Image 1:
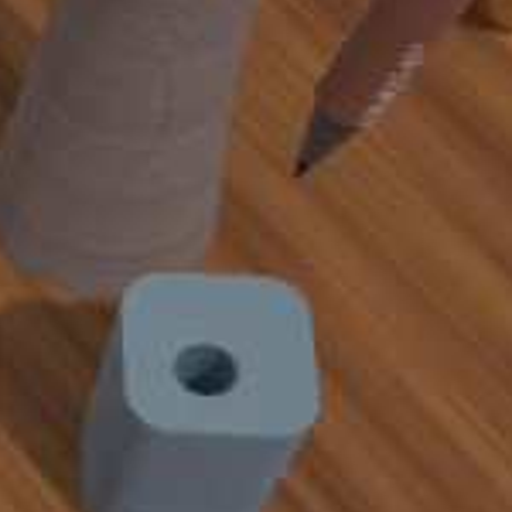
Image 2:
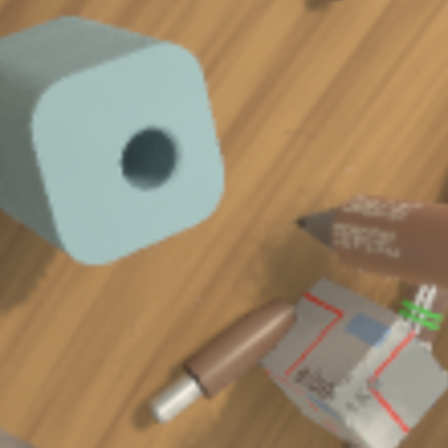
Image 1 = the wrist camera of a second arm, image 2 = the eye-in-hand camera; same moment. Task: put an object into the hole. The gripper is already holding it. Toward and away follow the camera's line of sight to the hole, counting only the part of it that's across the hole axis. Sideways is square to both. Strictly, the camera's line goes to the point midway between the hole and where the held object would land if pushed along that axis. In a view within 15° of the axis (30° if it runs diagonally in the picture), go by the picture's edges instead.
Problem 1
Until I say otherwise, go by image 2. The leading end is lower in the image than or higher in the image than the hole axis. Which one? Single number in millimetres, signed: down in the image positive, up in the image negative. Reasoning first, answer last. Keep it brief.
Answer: Leading end at (298, 221), hole at (150, 160)
Gap along the axis ≈ 48.4 mm
Pushed straight in, it lands at (149, 154)
Its miss has a component of 5.0 px up in the image
Scale that way ≈ 6.52 px/mm
Offset = 5.0 / 6.52 = 0.8 mm
So: -0.8

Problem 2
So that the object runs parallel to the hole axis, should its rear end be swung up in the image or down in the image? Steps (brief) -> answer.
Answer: Leading end at (298, 221)
20 mm back along its center line: (381, 236)
If it were straight, that would be at (382, 258)
The difference has a component of 20.5 px up in the image
At about 8.57 px/mm, that's 20.5 / 8.57 = 2.4 mm
Its rear end leans asin(2.4 / 20) = 7° that way, so its leading end points down in the image
So: Down

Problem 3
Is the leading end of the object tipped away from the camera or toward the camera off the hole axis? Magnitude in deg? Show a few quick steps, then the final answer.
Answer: Leading end at (298, 221)
20 mm back along its center line: (381, 236)
If it were straight, that would be at (382, 258)
The difference has a component of 8.4 px toward the camera
At about 6.81 px/mm, that's 8.4 / 6.81 = 1.2 mm
Its rear end leans asin(1.2 / 20) = 3° that way, so its leading end points away from the camera
So: Away, 3°

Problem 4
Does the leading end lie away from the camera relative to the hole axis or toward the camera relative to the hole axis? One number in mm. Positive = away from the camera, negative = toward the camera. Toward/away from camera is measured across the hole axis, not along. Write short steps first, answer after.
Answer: Image 2: leading end at (298, 221), hole at (150, 160)
Image 1: leading end at (297, 174), hole at (205, 366)
Let g be the gap along the axis, d the offset away from image 2's camera, and s the offset downward in image 2
s ≈ -0.8 mm
In image 2 it looks 20.8 mm out along the axis: 0.44 g + 0.9 d = 20.8
In image 1 it looks 27.2 mm out along the axis: 0.56 g - 0.78 d + 0.28 s = 27.2
Solving: g = 48.3 mm, d = -0.5 mm
So: -0.5

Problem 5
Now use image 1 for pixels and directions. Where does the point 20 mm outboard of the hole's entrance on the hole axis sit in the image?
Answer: (236, 296)

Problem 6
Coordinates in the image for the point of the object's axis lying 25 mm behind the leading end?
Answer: (386, 46)

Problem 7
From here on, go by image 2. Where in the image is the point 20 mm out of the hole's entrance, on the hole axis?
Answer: (205, 185)

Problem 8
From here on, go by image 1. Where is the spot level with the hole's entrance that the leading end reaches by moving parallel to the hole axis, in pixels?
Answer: (212, 367)
